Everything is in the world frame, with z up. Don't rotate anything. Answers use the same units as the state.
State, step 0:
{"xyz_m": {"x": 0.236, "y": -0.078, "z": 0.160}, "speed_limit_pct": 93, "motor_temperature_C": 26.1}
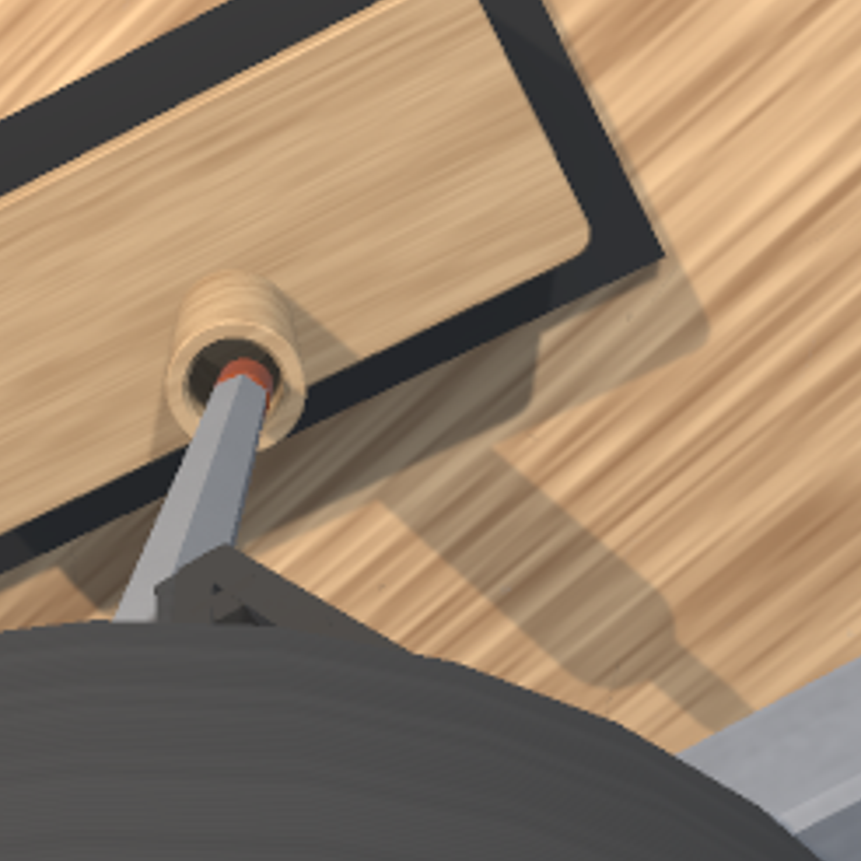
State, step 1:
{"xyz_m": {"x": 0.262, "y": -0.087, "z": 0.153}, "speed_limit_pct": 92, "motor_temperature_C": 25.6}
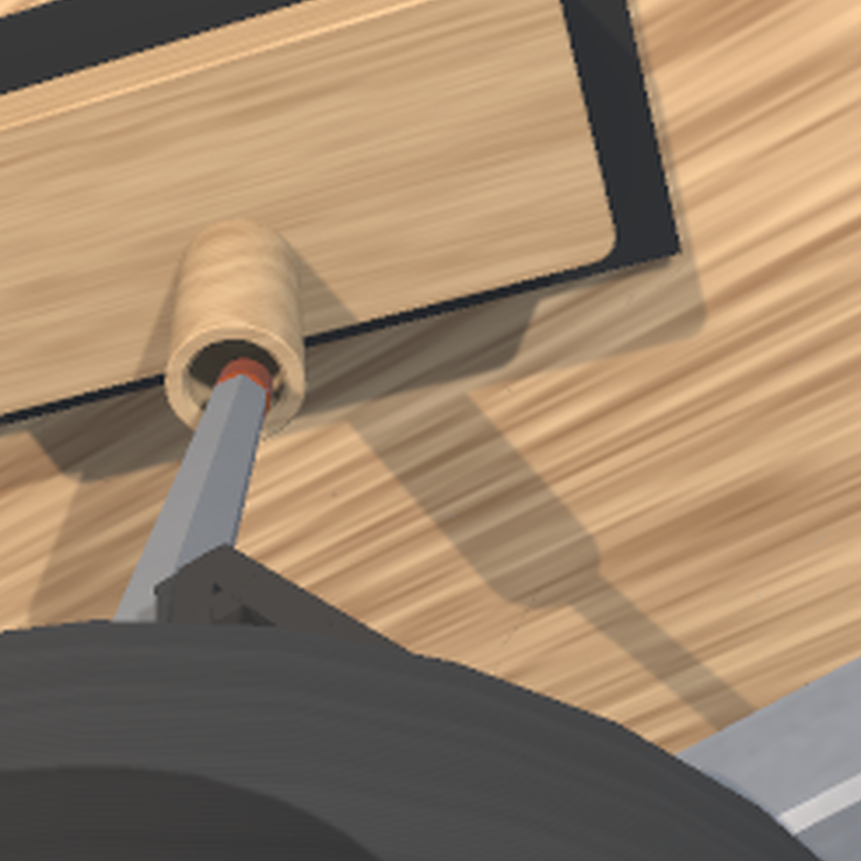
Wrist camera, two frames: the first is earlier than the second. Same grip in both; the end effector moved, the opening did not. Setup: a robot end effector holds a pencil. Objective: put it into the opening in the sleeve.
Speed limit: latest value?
92%
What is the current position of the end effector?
{"x": 0.262, "y": -0.087, "z": 0.153}
